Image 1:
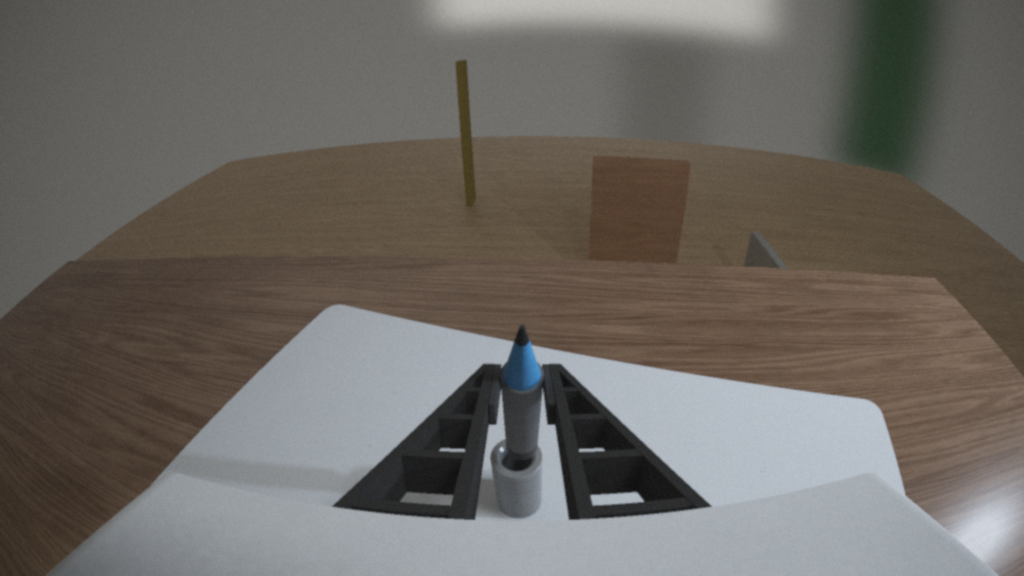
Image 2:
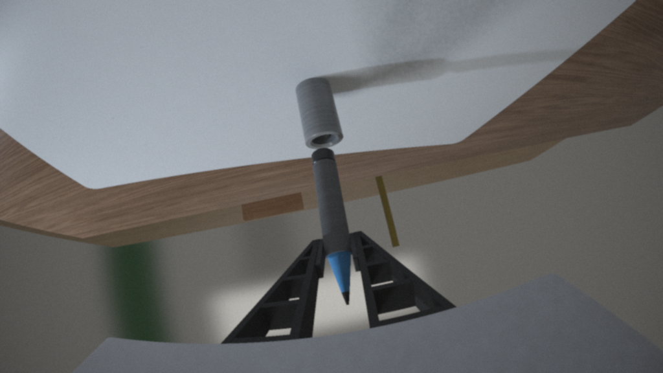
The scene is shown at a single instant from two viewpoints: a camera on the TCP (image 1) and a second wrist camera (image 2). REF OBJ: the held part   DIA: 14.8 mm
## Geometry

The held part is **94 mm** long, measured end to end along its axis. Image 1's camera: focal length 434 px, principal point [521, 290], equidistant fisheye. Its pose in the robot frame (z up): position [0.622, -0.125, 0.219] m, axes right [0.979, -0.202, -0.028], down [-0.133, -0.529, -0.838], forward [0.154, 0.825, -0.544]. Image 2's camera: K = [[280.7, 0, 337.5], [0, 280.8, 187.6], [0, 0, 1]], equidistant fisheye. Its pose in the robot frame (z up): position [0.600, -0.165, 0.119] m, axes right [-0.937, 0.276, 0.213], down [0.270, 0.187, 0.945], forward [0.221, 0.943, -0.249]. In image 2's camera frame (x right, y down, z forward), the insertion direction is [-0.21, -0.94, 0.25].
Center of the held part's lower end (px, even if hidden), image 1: [521, 446]
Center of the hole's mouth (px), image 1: [516, 456]
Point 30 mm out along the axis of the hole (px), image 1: [513, 417]
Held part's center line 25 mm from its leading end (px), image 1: [521, 425]
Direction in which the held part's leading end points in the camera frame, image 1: [0.00, 0.67, 0.75]
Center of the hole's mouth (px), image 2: [324, 141]
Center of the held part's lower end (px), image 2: [322, 153]
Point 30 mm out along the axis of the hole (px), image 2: [334, 184]
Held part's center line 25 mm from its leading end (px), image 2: [328, 187]
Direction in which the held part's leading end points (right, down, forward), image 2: [-0.16, -0.86, 0.49]
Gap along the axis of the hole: 8.7 mm
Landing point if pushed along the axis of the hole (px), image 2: [320, 141]
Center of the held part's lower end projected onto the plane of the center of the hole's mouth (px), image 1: [522, 456]
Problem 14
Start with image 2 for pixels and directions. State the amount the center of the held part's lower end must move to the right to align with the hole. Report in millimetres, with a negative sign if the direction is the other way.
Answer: 2.9
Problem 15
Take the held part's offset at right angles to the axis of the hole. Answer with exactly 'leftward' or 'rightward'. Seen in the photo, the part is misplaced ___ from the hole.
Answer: leftward
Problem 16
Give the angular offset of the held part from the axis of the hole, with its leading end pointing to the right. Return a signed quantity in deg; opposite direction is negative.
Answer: 2
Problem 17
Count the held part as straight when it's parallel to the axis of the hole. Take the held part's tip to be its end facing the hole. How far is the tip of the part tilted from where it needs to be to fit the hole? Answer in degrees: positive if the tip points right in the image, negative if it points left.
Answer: +2°
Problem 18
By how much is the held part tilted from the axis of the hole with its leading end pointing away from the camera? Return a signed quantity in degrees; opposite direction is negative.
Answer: 15
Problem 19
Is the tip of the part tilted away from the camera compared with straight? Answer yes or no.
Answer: yes
